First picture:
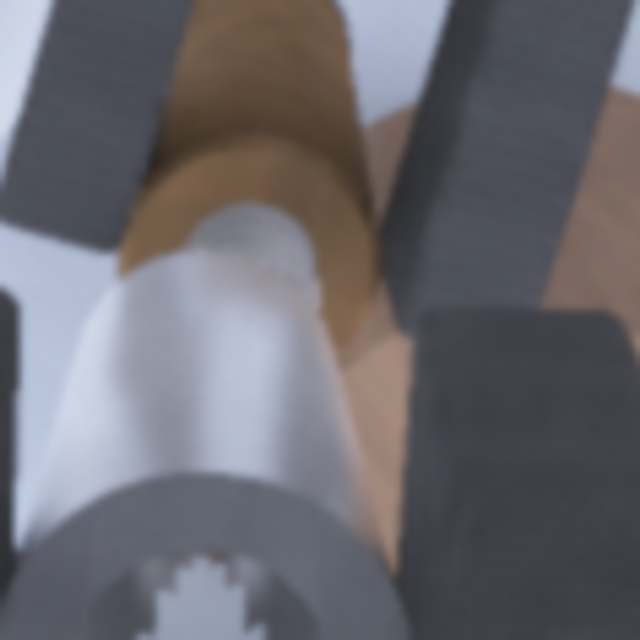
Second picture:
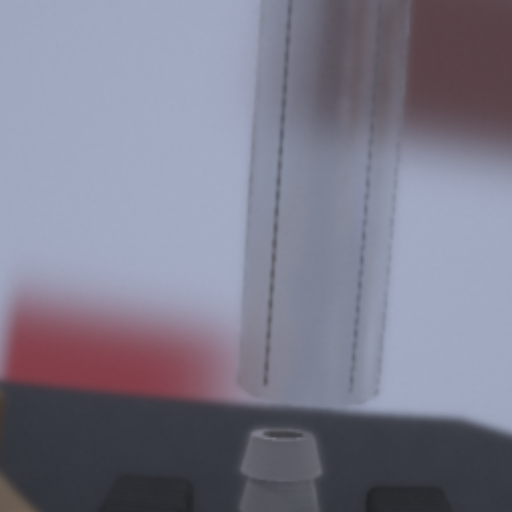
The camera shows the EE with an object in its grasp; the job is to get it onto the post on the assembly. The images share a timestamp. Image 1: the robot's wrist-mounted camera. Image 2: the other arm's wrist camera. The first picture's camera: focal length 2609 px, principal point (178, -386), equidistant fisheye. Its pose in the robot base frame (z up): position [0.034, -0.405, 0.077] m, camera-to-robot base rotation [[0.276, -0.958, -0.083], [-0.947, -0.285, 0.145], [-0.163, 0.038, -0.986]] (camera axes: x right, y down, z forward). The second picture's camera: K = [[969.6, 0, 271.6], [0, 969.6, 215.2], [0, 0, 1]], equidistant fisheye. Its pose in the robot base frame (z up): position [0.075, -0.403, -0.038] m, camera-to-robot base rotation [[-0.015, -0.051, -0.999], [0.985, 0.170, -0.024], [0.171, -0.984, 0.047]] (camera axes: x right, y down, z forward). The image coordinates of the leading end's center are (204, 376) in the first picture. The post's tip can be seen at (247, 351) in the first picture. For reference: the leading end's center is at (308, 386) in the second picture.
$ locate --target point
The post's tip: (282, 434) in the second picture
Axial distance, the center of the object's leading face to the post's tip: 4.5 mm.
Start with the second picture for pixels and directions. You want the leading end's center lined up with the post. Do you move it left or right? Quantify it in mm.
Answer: 2.1 mm left
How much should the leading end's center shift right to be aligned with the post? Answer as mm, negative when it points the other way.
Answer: -2.1
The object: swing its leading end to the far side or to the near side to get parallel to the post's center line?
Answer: Near side
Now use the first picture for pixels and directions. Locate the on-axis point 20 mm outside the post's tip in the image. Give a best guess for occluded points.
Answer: (245, 495)
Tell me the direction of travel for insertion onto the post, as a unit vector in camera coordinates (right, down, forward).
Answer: [0.03, -0.06, 1.00]
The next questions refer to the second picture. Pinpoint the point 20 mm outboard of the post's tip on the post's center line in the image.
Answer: (291, 216)
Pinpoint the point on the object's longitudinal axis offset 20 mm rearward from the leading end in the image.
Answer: (324, 168)
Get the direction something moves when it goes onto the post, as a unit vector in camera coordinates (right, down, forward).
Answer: [-0.04, 1.00, -0.03]
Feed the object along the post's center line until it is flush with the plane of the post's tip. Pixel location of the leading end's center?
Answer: (305, 434)
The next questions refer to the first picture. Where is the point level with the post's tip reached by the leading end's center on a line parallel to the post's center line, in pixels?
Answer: (206, 347)
